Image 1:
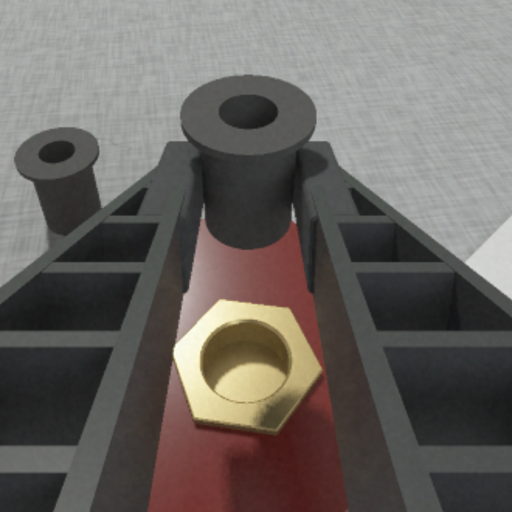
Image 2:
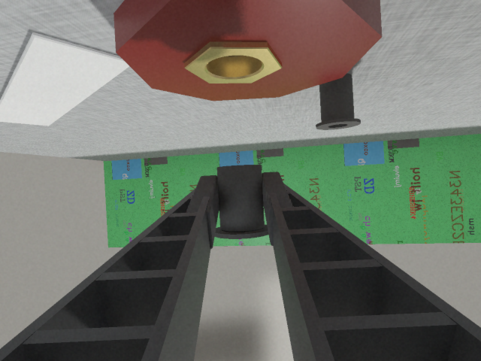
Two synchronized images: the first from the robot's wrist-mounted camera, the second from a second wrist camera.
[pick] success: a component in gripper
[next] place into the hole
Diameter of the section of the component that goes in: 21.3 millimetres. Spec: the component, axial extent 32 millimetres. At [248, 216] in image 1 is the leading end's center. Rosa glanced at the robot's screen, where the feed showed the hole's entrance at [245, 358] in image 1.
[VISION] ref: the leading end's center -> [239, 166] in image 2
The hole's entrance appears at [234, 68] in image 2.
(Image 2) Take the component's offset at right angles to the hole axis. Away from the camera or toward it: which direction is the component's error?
Away from the camera.

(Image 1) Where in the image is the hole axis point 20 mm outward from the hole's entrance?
[245, 315]

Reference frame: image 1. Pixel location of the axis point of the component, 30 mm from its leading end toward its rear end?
[248, 118]

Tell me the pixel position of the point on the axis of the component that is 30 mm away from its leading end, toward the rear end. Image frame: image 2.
[242, 228]

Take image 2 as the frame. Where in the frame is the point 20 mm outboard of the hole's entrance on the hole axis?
[236, 115]

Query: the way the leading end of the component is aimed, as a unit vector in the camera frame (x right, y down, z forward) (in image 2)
[-0.05, -1.00, 0.00]

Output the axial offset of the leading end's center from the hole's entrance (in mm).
41.4 mm

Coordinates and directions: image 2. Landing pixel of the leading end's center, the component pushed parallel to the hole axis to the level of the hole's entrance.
[234, 80]

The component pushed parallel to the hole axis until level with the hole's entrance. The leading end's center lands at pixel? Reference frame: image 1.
[247, 315]
